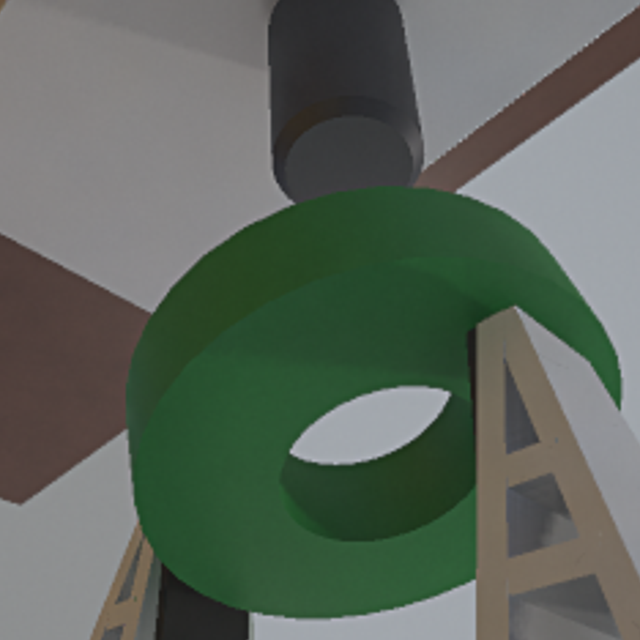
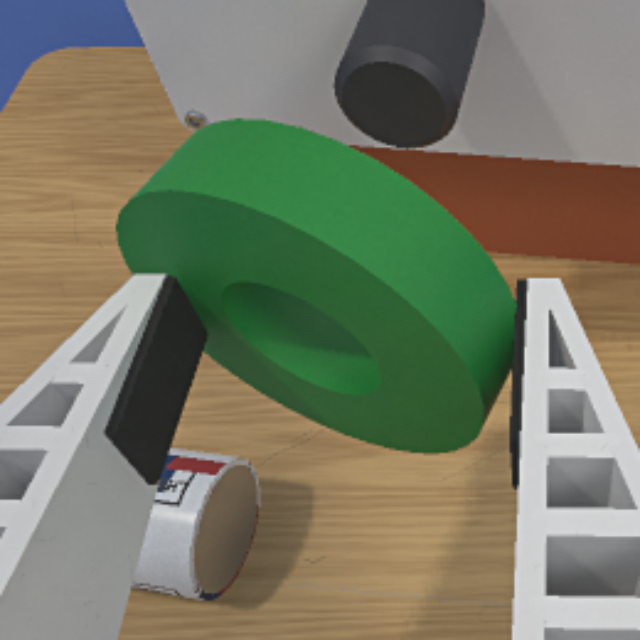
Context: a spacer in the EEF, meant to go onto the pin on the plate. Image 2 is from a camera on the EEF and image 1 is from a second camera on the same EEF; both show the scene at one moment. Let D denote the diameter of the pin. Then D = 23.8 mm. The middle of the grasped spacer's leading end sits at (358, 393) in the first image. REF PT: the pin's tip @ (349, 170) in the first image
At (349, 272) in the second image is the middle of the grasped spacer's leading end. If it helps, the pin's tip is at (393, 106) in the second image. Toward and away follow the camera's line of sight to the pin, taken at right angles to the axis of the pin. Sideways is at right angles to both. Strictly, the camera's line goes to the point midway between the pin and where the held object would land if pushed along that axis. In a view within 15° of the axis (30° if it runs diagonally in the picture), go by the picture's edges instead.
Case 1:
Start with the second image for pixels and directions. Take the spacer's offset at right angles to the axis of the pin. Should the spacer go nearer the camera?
No
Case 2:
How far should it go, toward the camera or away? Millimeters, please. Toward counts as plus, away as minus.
-1 mm
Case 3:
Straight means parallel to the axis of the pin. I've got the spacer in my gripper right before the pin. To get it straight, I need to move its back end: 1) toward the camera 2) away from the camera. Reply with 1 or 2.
1
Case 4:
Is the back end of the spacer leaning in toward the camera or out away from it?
away
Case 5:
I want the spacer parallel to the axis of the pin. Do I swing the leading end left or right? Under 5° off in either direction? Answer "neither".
Left
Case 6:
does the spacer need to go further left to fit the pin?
yes
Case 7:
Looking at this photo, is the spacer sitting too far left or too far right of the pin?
It's sitting too far right.
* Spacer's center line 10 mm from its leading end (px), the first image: (377, 445)
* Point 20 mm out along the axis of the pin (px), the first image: (358, 265)
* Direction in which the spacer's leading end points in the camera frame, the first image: [-0.23, -0.69, 0.69]
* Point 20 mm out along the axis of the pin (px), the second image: (368, 179)
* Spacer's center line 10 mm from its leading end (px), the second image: (316, 320)
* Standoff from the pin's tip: 41 mm
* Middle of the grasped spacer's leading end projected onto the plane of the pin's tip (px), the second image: (405, 106)
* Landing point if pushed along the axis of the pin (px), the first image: (339, 179)
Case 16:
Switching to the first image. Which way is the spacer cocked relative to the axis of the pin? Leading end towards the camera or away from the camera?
Away
